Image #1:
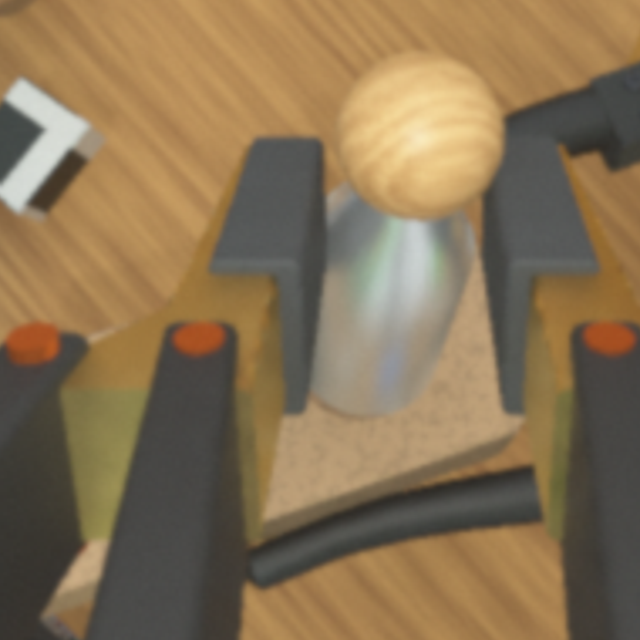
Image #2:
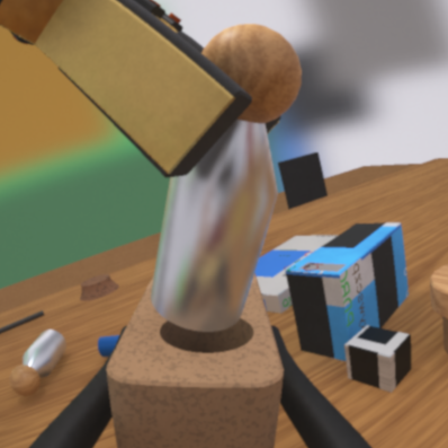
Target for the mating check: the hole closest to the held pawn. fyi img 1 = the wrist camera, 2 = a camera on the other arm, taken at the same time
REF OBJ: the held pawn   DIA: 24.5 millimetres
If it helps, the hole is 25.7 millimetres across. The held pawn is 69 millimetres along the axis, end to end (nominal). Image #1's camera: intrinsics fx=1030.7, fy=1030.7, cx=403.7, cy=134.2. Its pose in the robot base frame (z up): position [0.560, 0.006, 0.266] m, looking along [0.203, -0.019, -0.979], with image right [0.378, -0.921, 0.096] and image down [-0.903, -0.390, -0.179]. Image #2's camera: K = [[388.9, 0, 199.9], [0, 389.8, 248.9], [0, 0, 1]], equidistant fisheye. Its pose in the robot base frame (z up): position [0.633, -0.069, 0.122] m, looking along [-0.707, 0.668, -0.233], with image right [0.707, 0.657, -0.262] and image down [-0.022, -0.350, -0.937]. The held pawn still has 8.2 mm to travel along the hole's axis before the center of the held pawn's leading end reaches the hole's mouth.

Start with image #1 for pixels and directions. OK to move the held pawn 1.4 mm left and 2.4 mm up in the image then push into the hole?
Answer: No. Swing the held pawn's tail end 8° left and 15° down in the image, pivoting on its leading end. Then make that move, and slide it straight in.
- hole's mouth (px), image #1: (361, 347)
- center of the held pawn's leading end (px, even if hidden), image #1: (367, 350)
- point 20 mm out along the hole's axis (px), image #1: (356, 319)
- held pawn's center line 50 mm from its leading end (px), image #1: (409, 175)
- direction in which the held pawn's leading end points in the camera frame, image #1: [-0.14, 0.64, 0.76]
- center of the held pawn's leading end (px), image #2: (196, 302)
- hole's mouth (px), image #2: (206, 330)
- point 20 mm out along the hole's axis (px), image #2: (207, 259)
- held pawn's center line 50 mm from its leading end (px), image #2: (240, 111)
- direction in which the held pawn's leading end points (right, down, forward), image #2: [-0.19, 0.87, 0.45]
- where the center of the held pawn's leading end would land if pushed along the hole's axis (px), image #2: (196, 330)
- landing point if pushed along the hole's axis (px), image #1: (368, 361)

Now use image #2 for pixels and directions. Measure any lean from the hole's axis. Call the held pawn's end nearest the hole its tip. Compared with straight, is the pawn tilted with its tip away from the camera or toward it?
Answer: It's tilted with its tip away from the camera.

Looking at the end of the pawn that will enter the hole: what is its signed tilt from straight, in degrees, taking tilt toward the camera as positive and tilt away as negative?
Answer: -13°

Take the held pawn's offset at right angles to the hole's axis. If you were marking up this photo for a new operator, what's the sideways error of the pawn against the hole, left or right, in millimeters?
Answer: Left, 2.7 mm

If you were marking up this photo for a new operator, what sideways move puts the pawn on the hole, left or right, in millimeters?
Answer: Right, 2.7 mm
